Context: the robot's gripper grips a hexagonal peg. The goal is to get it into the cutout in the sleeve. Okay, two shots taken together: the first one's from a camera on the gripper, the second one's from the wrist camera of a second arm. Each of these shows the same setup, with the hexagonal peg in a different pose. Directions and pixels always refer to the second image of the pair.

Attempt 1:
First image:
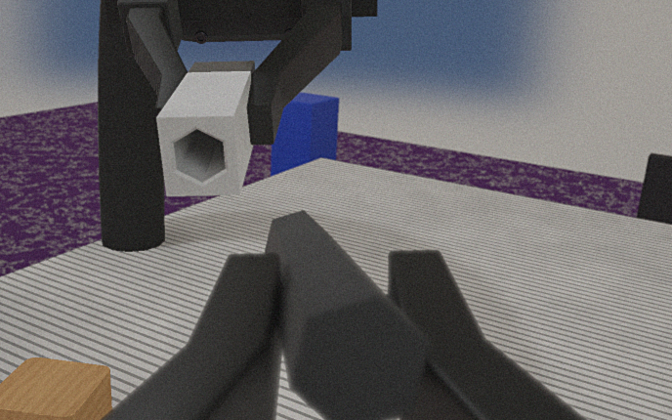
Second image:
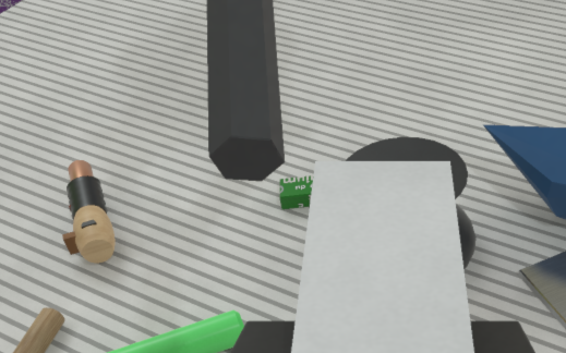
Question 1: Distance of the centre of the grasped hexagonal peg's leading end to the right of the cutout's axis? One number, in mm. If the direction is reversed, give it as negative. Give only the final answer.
-22.3
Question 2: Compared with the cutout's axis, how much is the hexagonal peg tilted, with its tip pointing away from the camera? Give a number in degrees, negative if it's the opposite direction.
18
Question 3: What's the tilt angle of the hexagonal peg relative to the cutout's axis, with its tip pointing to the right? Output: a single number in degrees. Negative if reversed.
10
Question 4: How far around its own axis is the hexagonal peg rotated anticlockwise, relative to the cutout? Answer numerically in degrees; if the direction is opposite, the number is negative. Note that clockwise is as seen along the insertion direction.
-16

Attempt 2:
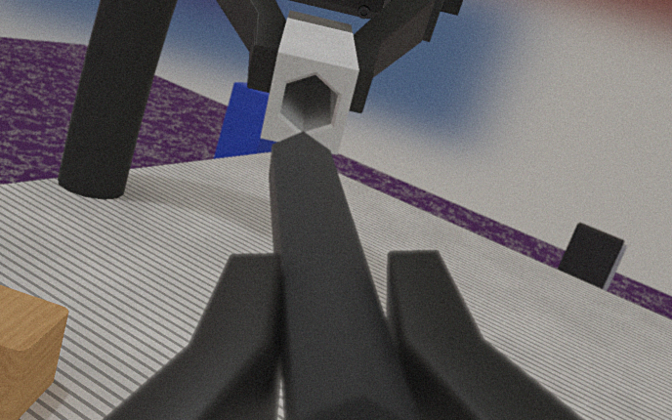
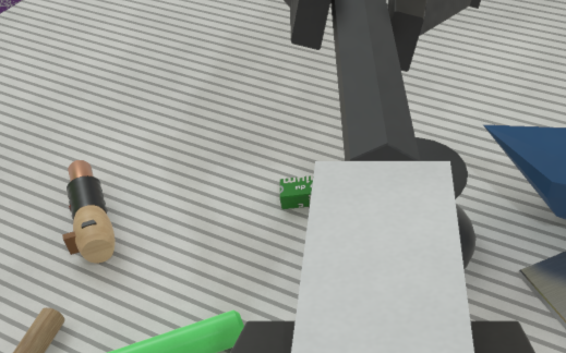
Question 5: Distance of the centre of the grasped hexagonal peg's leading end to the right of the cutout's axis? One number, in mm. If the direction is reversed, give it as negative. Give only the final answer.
0.2
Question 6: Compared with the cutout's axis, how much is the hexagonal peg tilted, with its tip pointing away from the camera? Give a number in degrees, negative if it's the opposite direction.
3
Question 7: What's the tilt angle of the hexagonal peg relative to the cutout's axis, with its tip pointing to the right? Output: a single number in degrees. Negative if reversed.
5
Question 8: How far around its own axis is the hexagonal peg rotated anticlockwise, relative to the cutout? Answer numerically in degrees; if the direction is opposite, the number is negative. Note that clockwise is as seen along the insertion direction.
5

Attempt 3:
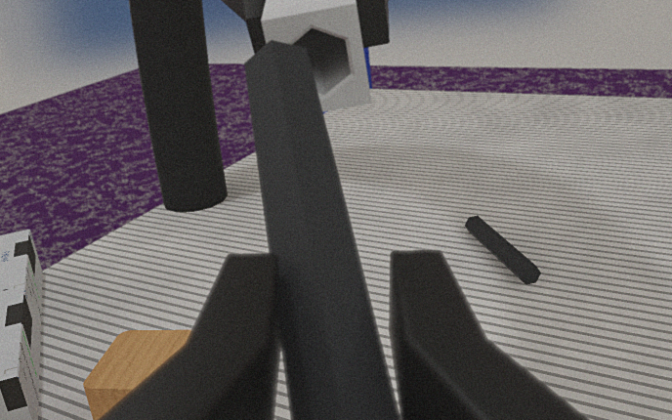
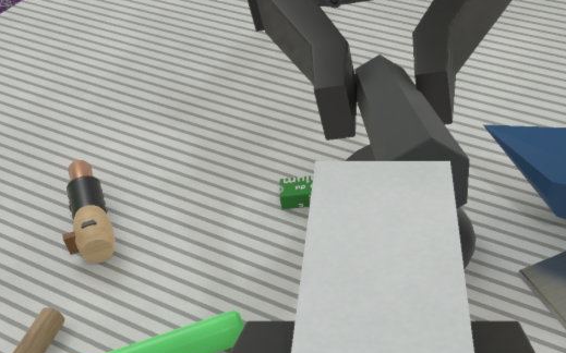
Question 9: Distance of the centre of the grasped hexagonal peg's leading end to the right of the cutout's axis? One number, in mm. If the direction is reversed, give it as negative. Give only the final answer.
7.0
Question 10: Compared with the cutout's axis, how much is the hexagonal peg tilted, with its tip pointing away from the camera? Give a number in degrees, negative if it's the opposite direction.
-15
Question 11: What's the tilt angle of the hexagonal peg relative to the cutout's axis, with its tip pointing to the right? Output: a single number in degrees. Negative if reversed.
6
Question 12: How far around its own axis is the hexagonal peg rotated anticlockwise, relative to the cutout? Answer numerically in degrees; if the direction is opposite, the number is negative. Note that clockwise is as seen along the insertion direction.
1

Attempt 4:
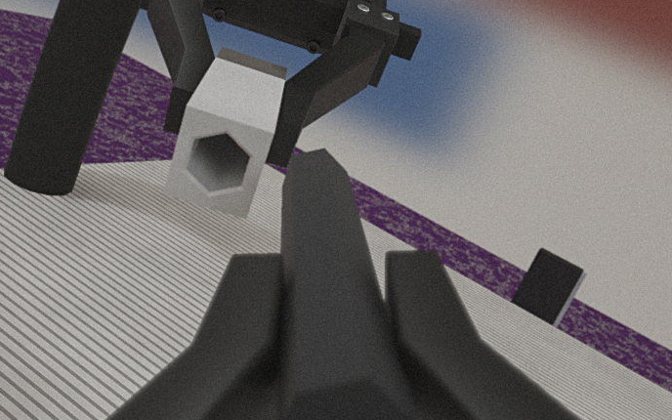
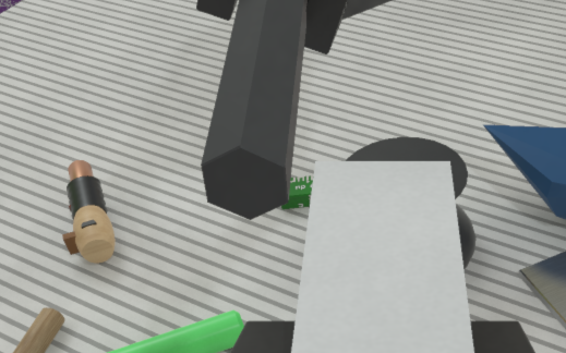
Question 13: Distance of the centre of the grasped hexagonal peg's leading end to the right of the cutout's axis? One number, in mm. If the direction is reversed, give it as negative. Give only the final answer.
-19.9
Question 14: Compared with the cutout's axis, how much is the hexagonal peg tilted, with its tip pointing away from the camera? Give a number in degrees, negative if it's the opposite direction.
6
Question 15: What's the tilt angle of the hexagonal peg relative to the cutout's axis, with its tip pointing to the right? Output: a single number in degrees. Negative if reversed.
2
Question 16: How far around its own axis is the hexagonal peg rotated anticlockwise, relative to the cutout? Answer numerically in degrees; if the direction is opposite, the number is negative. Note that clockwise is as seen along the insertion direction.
1

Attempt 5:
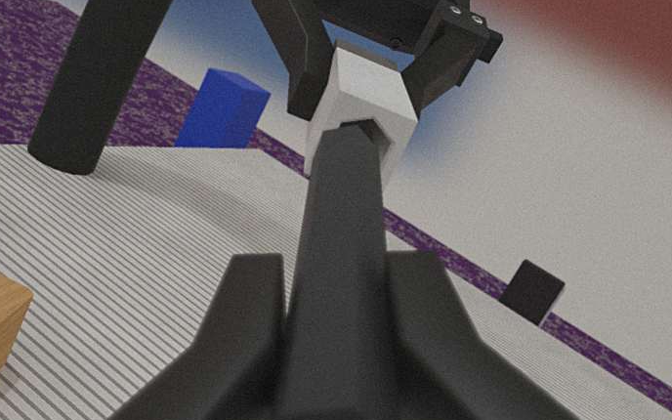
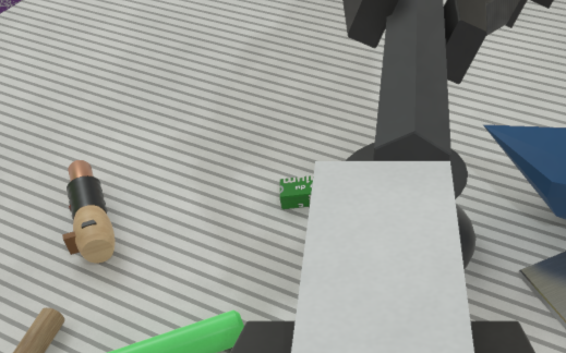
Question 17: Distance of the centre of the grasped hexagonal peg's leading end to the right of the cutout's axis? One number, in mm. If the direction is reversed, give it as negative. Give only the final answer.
4.3
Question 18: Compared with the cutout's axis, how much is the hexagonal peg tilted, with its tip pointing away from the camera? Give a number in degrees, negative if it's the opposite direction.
-1
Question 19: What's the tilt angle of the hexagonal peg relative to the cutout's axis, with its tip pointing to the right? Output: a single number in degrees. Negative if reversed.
-2
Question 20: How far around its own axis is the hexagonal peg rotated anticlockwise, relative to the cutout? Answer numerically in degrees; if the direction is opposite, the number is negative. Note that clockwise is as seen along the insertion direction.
4

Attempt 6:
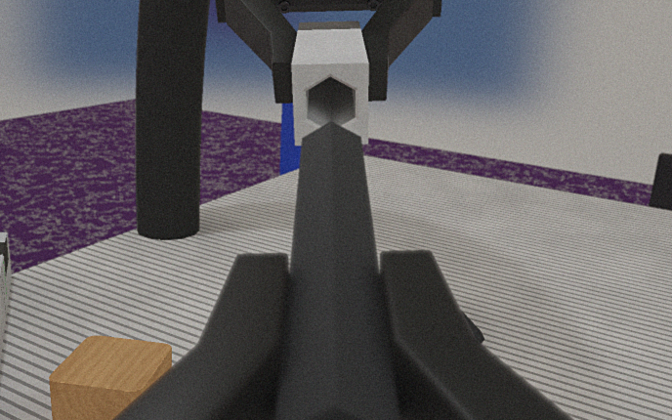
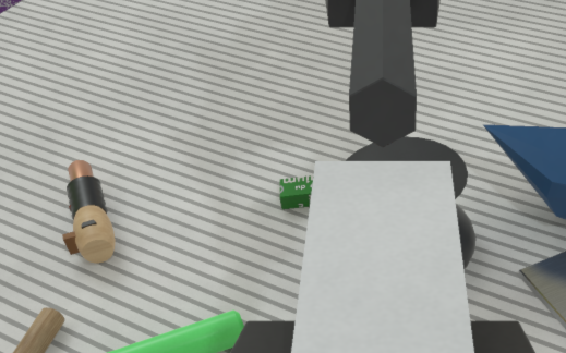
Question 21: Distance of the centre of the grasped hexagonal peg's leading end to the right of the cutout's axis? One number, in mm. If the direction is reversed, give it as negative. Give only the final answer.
0.0
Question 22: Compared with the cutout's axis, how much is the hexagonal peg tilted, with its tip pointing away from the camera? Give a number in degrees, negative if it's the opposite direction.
0
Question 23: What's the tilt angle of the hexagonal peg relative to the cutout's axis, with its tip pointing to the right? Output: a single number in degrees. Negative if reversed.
0
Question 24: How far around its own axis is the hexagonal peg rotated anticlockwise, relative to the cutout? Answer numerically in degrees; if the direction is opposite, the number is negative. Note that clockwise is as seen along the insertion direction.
0
